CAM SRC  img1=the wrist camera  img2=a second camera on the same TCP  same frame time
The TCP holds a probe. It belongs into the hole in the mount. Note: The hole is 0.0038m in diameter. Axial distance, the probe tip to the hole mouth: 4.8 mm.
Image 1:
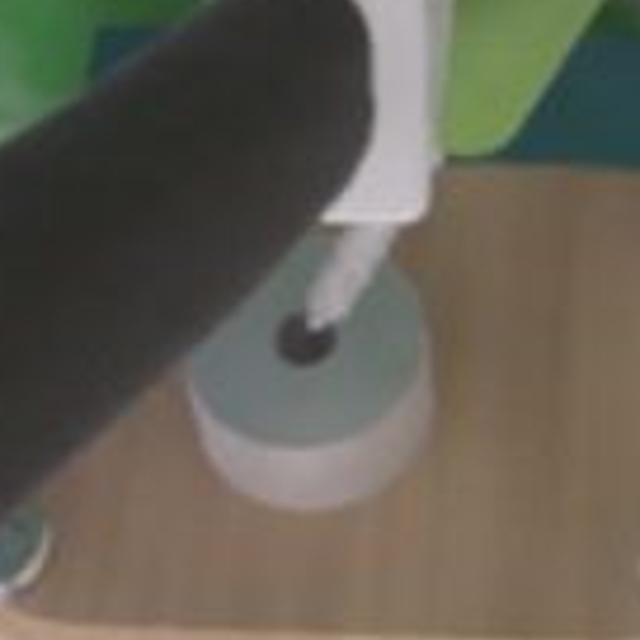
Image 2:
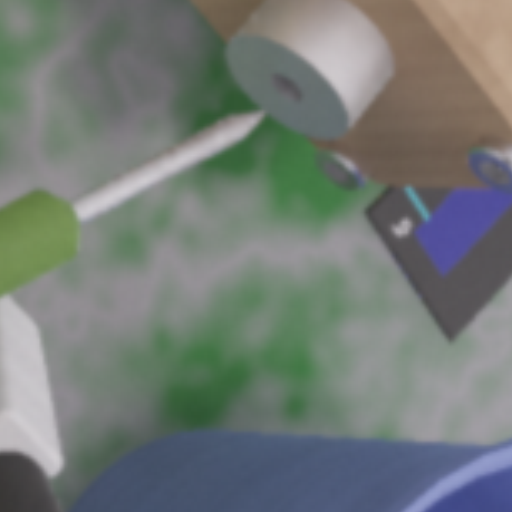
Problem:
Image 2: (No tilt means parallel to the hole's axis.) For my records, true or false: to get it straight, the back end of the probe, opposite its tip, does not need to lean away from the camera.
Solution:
False

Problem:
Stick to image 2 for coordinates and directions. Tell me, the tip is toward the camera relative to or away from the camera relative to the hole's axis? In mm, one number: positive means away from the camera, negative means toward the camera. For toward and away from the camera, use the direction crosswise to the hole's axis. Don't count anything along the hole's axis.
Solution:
-2

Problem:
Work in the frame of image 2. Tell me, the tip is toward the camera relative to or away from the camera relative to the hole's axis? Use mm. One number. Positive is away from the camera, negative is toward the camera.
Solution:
-2
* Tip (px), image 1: (312, 327)
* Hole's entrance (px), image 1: (305, 338)
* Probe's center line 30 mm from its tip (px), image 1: (481, 47)
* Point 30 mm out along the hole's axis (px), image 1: (253, 33)
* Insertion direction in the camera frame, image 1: [0.00, 0.65, 0.76]
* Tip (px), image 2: (264, 112)
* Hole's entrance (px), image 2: (286, 87)
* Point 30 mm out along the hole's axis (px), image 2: (101, 308)
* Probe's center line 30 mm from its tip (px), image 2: (17, 243)
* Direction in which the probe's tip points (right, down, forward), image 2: [0.83, -0.38, 0.40]
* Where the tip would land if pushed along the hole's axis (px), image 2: (292, 79)
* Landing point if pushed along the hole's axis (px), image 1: (319, 368)

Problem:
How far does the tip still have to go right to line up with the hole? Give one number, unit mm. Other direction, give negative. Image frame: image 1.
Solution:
-1

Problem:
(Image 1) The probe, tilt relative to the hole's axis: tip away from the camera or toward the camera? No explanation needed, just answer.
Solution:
Away

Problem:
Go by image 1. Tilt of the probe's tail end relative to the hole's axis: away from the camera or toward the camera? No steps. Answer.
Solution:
Toward
